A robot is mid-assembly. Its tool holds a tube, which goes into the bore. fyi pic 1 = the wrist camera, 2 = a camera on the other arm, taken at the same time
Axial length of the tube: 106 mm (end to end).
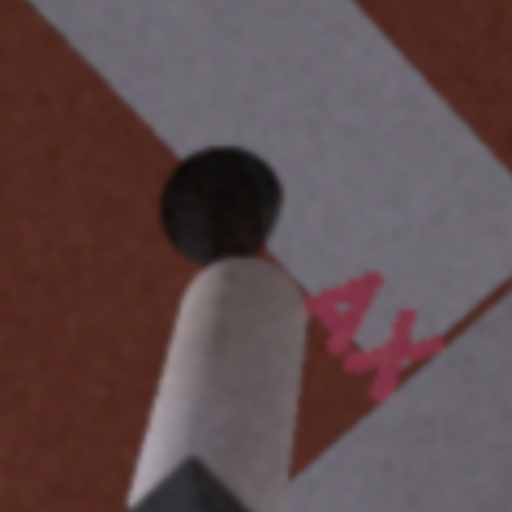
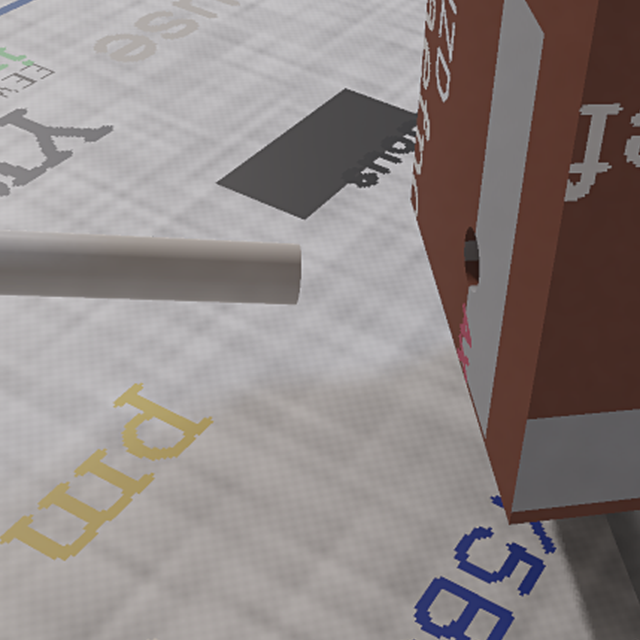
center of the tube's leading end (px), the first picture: (243, 319)
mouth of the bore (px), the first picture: (222, 207)
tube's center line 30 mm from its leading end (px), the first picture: (215, 462)
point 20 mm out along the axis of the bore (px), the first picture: (234, 298)
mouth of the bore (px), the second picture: (471, 259)
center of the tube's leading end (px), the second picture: (297, 274)
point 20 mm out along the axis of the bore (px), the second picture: (315, 268)
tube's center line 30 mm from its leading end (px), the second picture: (41, 263)
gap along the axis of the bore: 22 mm
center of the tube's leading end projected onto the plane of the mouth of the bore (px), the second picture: (471, 263)
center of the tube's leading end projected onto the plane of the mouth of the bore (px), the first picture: (229, 215)

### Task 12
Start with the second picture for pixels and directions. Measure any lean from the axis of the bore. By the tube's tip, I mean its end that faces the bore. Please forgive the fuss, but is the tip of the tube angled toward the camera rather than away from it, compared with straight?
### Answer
No

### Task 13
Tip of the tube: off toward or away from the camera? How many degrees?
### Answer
Away, 3°

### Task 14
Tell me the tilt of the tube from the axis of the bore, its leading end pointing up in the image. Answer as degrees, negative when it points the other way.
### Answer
-6

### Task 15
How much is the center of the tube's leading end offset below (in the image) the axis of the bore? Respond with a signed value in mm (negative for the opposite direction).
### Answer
1

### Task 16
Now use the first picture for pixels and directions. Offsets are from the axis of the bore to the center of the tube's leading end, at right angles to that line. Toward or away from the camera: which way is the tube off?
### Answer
Away from the camera

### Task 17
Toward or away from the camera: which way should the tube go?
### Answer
Toward the camera
